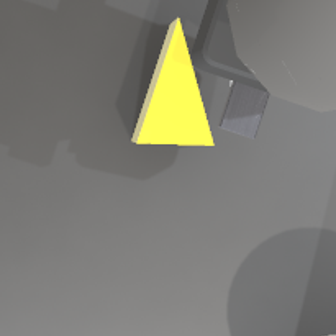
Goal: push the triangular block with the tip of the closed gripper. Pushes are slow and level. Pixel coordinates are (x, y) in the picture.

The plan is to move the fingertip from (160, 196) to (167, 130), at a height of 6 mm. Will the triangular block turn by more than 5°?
No
